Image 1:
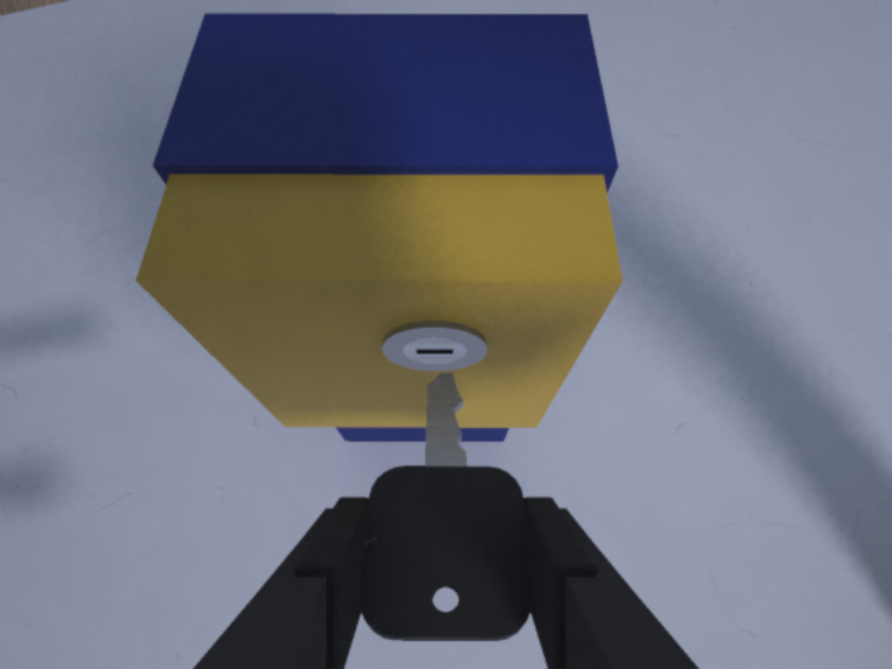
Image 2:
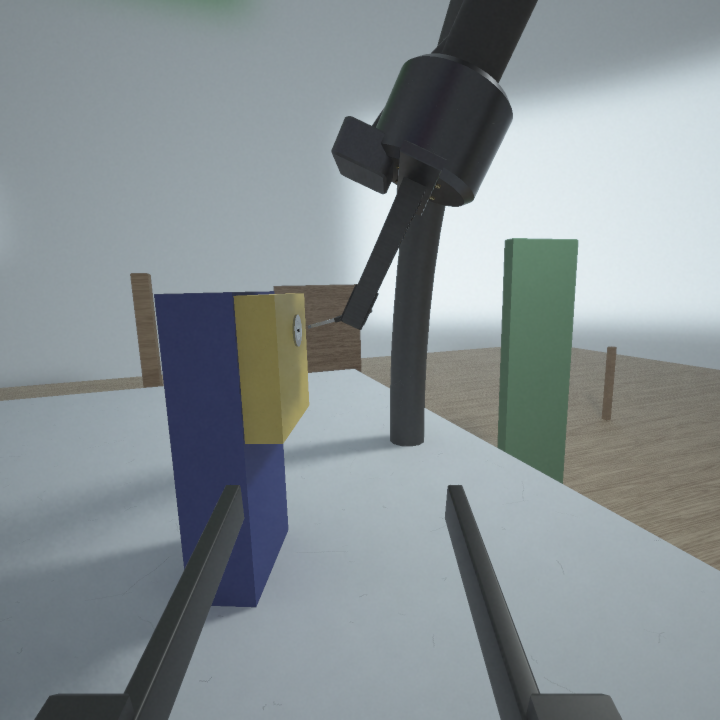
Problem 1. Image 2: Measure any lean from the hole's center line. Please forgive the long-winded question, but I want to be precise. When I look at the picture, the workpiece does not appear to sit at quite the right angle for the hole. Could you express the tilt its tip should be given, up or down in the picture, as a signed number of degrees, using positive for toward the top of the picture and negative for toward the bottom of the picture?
+14°
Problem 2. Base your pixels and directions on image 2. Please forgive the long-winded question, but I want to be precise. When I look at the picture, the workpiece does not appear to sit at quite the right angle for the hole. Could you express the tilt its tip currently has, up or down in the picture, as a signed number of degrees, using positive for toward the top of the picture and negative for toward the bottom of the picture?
-14°
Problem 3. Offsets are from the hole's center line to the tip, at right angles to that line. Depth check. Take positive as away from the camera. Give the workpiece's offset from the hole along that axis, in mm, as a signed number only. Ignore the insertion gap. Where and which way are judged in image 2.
+2.3
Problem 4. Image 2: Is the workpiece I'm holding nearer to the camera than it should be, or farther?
It's farther than it should be.
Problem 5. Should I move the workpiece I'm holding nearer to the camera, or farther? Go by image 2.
I should move it nearer.
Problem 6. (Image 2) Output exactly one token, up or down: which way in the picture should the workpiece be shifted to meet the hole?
down
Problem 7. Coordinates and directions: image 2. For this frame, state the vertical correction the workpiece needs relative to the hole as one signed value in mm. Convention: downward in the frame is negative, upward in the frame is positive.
-2.4 mm
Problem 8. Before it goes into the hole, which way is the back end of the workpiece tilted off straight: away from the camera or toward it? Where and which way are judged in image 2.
The back end is tilted 2° toward the camera.
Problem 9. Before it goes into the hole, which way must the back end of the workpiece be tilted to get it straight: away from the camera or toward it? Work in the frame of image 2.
The back end must be tilted 2° away from the camera.
